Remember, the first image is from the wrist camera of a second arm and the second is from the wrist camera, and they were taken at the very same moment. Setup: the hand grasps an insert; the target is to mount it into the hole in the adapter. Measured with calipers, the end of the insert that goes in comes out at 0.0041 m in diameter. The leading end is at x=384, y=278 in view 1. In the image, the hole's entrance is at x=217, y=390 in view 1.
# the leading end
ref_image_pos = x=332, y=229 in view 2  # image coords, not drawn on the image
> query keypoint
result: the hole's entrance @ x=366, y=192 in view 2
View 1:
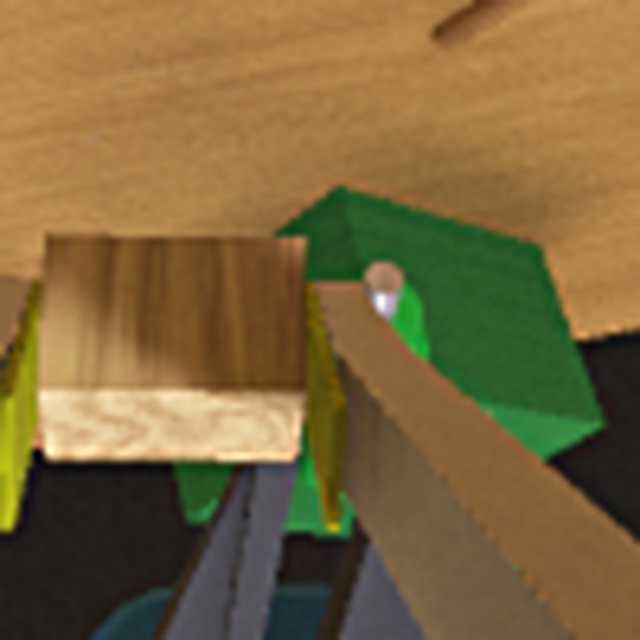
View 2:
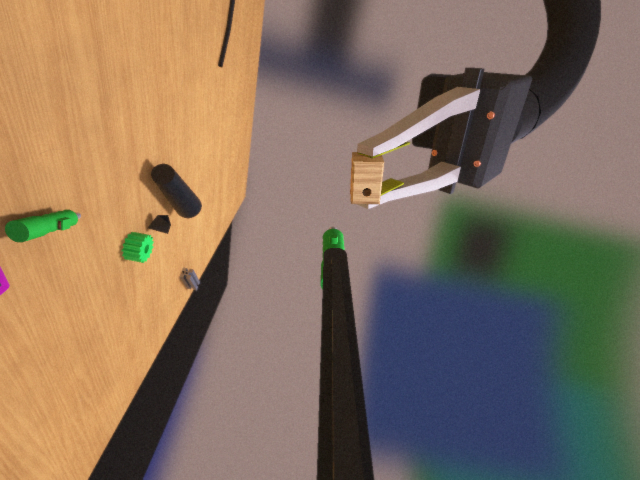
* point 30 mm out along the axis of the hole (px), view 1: x=209, y=502
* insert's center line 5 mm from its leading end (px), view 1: x=377, y=301
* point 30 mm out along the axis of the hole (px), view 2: x=371, y=221
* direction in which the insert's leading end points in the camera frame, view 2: [0.00, -0.54, 0.84]
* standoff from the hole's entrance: 9 mm
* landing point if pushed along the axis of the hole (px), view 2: x=333, y=221
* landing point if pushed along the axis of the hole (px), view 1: x=394, y=236
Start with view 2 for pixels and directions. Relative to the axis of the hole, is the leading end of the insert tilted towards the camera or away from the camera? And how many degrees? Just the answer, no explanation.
1° away
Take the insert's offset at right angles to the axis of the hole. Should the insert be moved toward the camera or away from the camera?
toward the camera
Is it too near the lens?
No
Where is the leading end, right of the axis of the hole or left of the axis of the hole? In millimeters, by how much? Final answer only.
19 mm left
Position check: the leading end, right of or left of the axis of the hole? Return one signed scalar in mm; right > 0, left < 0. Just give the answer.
-19
